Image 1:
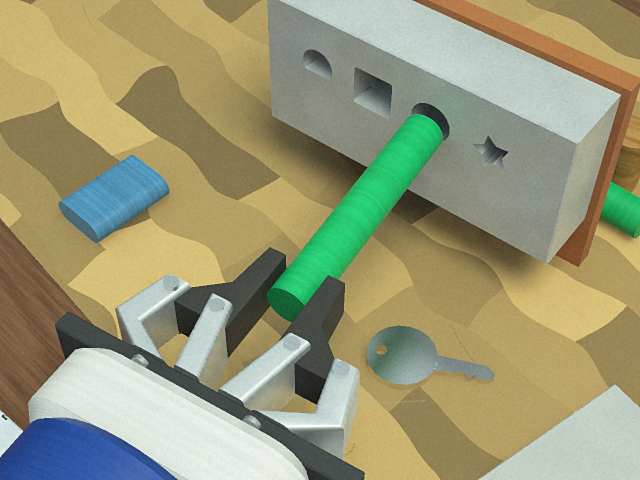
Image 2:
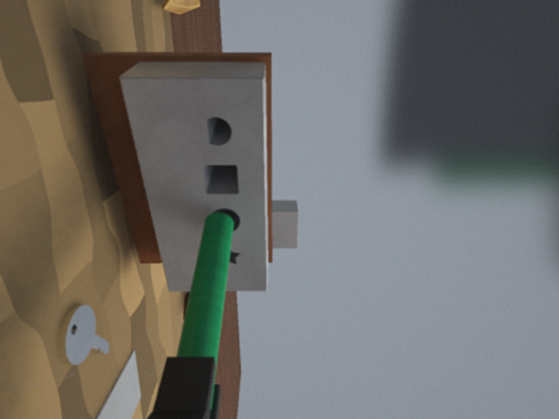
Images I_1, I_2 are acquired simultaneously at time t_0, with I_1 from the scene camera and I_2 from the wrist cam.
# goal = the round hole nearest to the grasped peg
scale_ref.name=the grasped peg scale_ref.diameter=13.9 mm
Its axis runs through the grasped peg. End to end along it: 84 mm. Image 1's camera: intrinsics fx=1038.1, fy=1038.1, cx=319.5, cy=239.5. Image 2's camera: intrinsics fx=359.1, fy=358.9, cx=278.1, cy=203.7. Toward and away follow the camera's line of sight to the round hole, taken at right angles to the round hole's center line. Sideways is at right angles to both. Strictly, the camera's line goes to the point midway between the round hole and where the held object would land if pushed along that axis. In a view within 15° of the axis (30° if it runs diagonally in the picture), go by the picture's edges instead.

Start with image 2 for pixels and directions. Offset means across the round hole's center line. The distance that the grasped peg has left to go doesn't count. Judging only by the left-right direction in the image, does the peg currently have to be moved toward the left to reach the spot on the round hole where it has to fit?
No
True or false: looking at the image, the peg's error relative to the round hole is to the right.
False
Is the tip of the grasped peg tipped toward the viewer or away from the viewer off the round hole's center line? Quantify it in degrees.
7° toward
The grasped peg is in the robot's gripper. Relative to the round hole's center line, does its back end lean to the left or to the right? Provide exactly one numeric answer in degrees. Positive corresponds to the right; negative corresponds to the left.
1
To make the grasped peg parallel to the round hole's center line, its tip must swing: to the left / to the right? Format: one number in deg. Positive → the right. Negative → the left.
1
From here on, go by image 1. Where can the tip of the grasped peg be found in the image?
(423, 131)
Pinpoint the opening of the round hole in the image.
(430, 122)
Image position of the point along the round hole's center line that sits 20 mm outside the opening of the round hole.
(395, 156)
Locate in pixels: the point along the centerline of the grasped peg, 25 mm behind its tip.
(387, 178)
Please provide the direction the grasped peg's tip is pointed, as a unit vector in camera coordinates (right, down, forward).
[0.52, -0.65, 0.56]
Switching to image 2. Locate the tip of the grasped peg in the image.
(219, 223)
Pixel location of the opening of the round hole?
(225, 220)
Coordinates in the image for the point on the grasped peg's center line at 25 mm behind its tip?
(212, 262)
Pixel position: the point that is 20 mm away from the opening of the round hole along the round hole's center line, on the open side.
(220, 247)
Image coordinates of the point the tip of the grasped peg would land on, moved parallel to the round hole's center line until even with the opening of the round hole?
(219, 220)
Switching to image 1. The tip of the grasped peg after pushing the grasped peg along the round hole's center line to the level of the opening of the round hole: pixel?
(428, 127)
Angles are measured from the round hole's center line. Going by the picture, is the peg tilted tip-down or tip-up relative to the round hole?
tip-up
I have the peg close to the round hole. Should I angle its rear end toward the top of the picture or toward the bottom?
Top
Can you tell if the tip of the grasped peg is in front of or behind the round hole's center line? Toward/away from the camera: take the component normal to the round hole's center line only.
behind
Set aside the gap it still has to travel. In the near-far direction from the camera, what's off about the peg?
It's too far from the camera.
